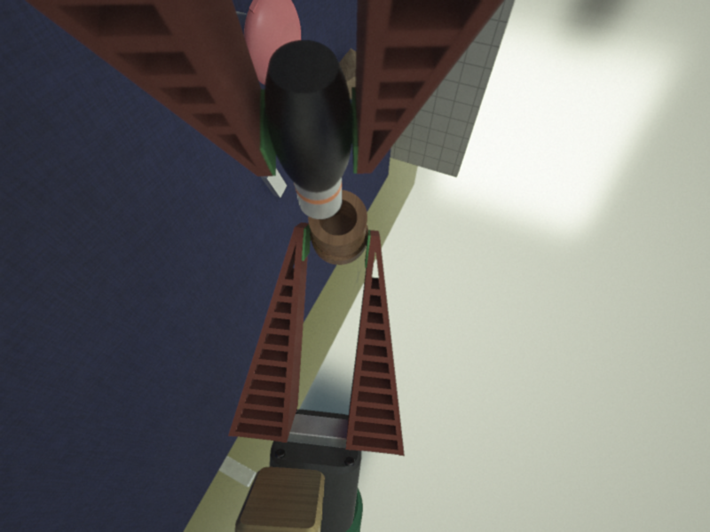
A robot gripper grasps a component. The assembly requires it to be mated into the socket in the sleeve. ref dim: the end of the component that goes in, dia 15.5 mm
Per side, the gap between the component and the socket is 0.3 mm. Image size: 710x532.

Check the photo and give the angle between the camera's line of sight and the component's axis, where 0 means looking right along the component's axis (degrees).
28.8
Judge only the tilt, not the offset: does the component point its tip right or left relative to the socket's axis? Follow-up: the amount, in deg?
1.6 degrees left
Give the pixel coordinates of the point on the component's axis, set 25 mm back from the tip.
[315, 159]
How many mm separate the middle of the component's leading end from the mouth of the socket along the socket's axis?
18.2 mm
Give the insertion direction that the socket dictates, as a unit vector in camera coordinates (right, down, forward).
[-0.02, 0.22, 0.98]
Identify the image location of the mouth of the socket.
[337, 217]
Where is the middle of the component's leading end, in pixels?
[320, 200]
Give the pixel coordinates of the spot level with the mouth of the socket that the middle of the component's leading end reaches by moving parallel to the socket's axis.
[323, 218]
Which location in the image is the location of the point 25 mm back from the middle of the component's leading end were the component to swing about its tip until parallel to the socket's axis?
[313, 166]
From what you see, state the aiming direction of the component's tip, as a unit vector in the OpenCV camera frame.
[-0.03, 0.31, 0.95]
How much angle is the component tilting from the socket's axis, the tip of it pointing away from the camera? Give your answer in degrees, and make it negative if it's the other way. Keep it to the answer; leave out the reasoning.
-5.3
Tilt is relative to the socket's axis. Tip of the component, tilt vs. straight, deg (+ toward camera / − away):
5.3°
